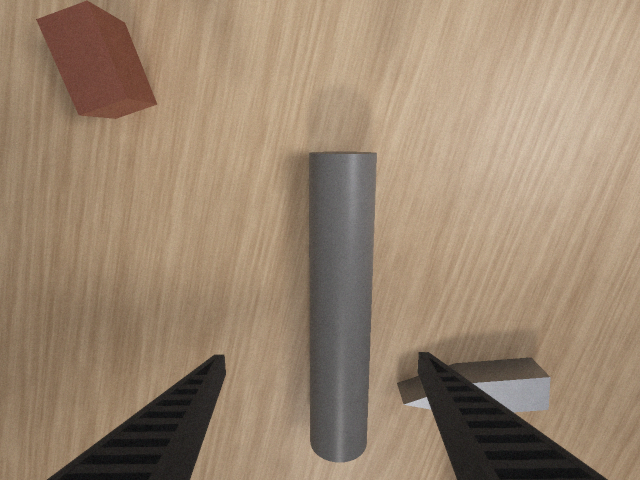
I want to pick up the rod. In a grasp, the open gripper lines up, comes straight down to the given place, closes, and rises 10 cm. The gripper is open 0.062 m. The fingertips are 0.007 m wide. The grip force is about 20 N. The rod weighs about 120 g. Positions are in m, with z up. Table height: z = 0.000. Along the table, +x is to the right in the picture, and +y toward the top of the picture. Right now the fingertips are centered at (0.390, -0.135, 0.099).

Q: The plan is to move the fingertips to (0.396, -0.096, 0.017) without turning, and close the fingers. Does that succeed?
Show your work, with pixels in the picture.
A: Open fingertips: (269, 204) and (394, 202)
Their height above the table: 0.017 m
Way in: clear.
The fingers overlap it by 0.016 m from their tips.
Width at the pads: 0.032 m
Once gripped, the pads press on it head-on.
Weight: about 120 g
Center of mass: (340, 310), 0.057 m horizontally from the middle of where it's gripped
The pads can hold that.
Answer: Yes

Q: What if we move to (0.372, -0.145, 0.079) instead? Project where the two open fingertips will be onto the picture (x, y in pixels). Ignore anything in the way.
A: (188, 360) and (353, 359)

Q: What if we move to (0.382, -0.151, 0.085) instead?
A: (214, 383) and (383, 381)
